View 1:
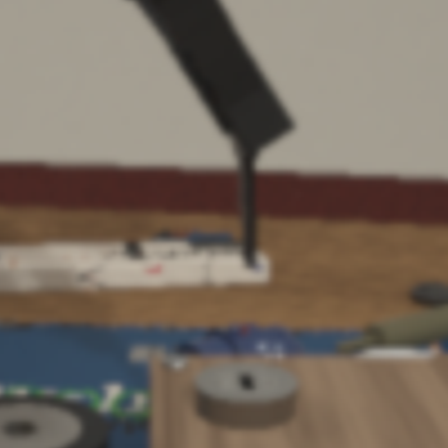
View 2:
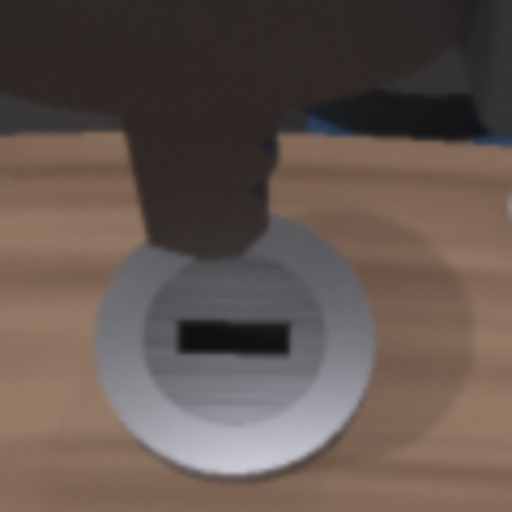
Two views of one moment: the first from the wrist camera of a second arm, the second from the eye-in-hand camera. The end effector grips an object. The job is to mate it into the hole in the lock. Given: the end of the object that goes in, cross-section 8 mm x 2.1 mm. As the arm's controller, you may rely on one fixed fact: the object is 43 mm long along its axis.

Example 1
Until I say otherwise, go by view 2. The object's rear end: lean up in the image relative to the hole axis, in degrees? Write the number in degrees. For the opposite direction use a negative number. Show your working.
Tip at (219, 243)
20 mm back along its center line: (208, 99)
If it were straight, that would be at (199, 123)
The difference has a component of 23.4 px up in the image
At about 18.8 px/mm, that's 23.4 / 18.8 = 1.2 mm
Its rear end leans asin(1.2 / 20) = 3° that way, so its tip points down in the image
Final answer: 3
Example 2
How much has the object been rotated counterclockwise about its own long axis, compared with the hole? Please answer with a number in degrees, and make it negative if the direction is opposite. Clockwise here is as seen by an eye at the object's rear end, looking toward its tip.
4
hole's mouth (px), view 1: (246, 381)
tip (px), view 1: (249, 266)
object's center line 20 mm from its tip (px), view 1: (245, 168)
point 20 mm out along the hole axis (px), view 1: (249, 289)
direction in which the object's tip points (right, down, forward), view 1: [0.06, 0.97, 0.24]
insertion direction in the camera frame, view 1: [0.00, 0.97, 0.26]
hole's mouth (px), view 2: (234, 338)
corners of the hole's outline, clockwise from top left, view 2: (178, 320), (291, 322), (290, 356), (176, 354)
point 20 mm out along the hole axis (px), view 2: (222, 267)
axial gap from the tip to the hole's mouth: 24.9 mm
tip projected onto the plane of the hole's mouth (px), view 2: (234, 336)
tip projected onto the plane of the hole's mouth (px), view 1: (245, 381)
